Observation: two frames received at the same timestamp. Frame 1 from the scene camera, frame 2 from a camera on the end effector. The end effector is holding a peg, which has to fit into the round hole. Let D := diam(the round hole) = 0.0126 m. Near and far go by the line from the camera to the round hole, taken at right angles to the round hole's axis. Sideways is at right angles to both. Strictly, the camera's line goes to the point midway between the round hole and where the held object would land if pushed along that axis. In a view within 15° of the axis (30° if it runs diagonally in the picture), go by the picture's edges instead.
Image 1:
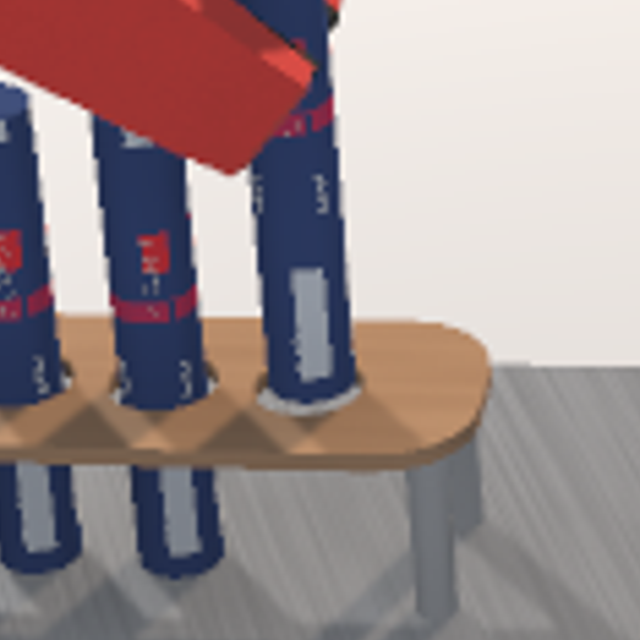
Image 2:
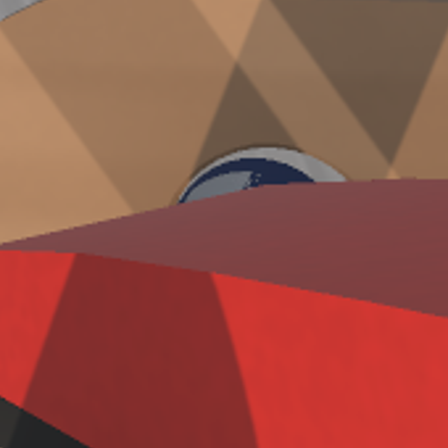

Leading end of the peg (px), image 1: x=312, y=381
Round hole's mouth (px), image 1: x=308, y=385
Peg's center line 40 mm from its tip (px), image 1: x=285, y=69
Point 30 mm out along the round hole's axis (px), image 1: x=288, y=154
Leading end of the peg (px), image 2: x=258, y=247
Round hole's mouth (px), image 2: x=272, y=259
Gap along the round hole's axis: 1 mm
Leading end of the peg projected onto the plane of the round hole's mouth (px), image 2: x=260, y=242
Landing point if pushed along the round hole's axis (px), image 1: x=313, y=389

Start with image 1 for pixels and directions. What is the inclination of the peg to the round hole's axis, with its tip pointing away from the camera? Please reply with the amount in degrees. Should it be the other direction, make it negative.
0.0

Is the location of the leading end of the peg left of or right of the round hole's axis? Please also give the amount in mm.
0 mm

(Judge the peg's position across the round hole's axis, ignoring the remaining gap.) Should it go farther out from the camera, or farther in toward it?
Farther out from the camera, 1 mm.

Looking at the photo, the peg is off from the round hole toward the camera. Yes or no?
Yes

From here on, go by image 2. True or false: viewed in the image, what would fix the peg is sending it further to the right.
True

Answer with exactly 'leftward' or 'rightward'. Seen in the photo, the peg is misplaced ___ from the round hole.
leftward
